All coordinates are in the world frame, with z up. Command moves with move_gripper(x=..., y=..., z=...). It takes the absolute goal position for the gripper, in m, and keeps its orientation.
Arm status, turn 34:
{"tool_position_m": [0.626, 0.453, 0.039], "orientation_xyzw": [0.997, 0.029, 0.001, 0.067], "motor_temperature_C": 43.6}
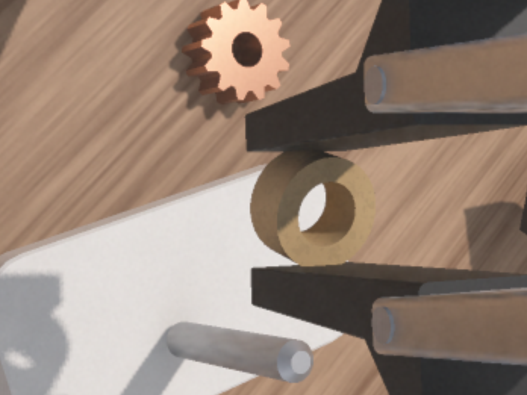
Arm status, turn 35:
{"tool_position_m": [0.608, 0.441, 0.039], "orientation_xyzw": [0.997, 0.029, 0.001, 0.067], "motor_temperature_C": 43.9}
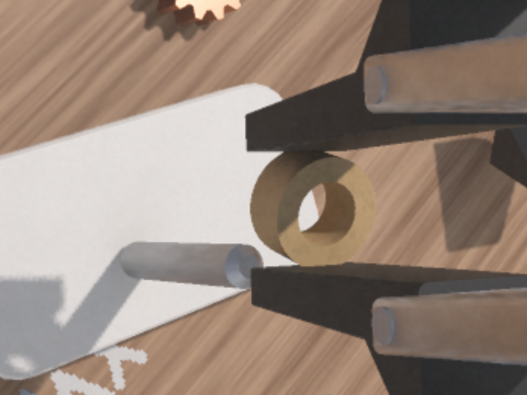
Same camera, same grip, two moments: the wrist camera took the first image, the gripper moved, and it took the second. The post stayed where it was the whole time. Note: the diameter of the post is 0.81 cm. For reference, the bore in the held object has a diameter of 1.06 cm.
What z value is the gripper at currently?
0.039 m
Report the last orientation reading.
[0.997, 0.029, 0.001, 0.067]
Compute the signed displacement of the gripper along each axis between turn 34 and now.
[-0.018, -0.012, 0.000]
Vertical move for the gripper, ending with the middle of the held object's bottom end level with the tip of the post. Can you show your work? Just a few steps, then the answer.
Now at [0.608, 0.441, 0.039]
Move by [0.000, 0.000, -0.016]
x: 0.608 + 0.000 = 0.608
y: 0.441 + 0.000 = 0.441
z: 0.039 - 0.016 = 0.023
Answer: move_gripper(x=0.608, y=0.441, z=0.023)
